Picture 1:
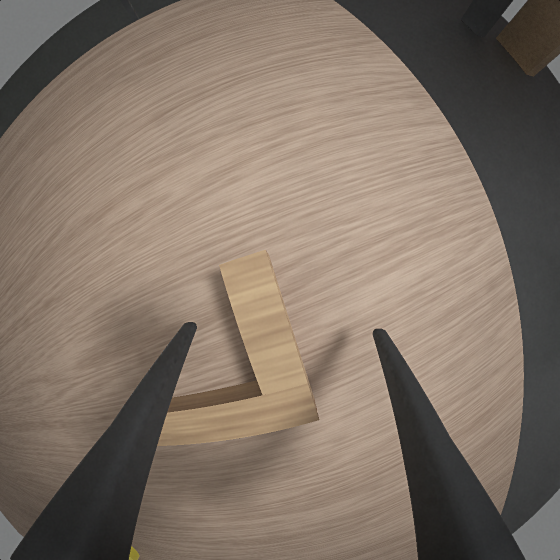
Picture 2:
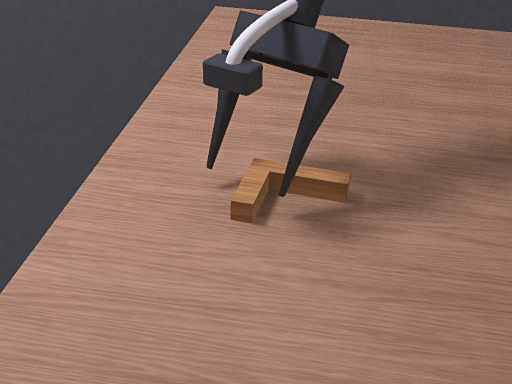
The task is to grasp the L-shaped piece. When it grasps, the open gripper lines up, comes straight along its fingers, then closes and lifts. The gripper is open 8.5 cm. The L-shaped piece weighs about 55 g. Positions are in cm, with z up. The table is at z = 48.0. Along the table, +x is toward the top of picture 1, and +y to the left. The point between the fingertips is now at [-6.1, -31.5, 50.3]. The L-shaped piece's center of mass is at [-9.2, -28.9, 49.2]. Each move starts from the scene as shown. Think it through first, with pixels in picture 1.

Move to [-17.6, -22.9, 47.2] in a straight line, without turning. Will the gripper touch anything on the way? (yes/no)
Path of the gripper's tip: [284, 331] to [173, 457]
Height above the table: 2.3 cm to -0.8 cm
After 4.5 cm, a finger hits the L-shaped piece at [316, 414].
Answer: yes

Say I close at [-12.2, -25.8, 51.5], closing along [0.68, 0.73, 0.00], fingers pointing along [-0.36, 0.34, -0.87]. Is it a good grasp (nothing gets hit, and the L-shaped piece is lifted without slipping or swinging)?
Open fingertips: [115, 386] and [234, 487]
Their height above the table: 3.5 cm
Way in: clear.
Between the pads: nothing. They close 1.2 cm short of it.
Answer: No.

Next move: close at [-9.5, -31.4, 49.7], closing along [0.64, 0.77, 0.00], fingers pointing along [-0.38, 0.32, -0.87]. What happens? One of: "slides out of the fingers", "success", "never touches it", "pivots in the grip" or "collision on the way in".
Open fingertips: [215, 340] and [339, 432]
Their height above the table: 1.7 cm
Way in: clear.
The fingers overlap it by 0.9 cm from their tips.
Width at the pads: 4.8 cm
Once gripped, the pads press on it about 25° from head-on.
Weight: about 55 g
Center of mass: [236, 382]
The pads can hold that.
Answer: success

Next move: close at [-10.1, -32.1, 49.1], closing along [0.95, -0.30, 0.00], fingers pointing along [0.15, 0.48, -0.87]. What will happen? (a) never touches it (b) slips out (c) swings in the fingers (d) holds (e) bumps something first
Open fingertips: [272, 452] and [320, 325]
Their height above the table: 1.1 cm
Way in: clear.
The fingers overlap it by 1.6 cm from their tips.
They meet a corner or a slope.
That's too steep for friction to hold.
Answer: b

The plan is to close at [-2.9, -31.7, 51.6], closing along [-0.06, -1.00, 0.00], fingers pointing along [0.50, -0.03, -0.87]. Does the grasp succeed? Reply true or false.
Open fingertips: [188, 255] and [388, 267]
Their height above the table: 3.6 cm
Way in: clear.
Between the pads: nothing. They close 1.3 cm short of it.
Answer: false
